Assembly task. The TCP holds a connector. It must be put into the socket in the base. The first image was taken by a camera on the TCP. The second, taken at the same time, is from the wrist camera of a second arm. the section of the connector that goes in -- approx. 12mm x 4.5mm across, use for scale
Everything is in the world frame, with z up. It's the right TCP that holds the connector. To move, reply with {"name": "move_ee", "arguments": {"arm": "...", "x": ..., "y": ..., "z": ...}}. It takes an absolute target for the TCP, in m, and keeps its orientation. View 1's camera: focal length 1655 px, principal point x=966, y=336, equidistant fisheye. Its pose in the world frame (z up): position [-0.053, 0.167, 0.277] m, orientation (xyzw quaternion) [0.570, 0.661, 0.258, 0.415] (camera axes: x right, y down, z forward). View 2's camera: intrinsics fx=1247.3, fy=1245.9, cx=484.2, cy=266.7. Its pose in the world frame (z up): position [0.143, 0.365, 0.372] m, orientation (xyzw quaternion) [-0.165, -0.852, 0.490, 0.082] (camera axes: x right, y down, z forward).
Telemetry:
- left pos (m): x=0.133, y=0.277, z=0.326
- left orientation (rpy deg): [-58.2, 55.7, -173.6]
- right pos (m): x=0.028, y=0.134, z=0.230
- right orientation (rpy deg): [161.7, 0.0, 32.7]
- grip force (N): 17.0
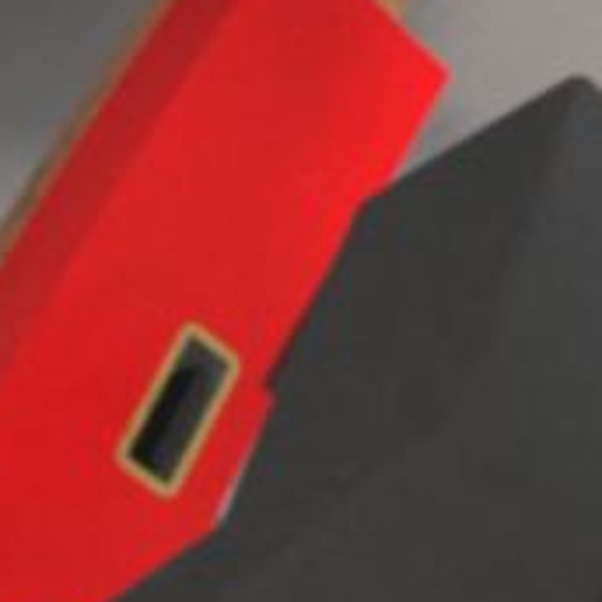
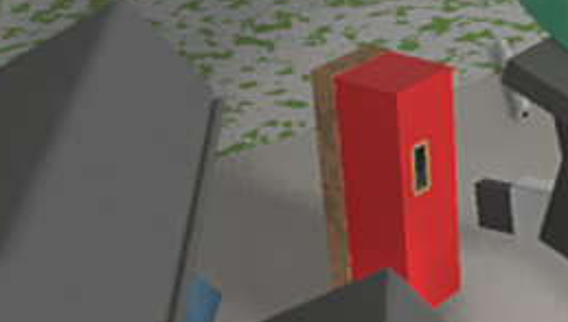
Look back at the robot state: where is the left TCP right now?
x=0.133, y=0.277, z=0.326
